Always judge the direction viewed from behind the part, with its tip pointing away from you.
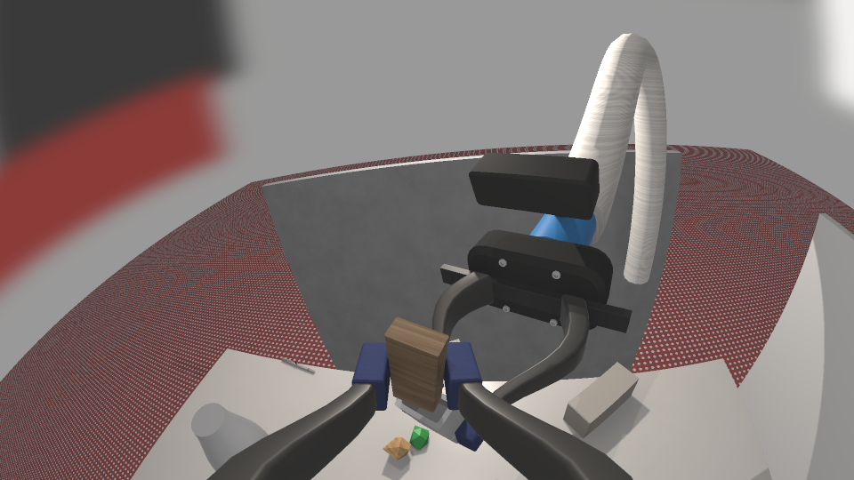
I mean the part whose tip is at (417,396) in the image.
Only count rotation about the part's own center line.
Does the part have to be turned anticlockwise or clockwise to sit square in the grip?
Anticlockwise

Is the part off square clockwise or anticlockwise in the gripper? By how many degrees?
Clockwise, 26 degrees
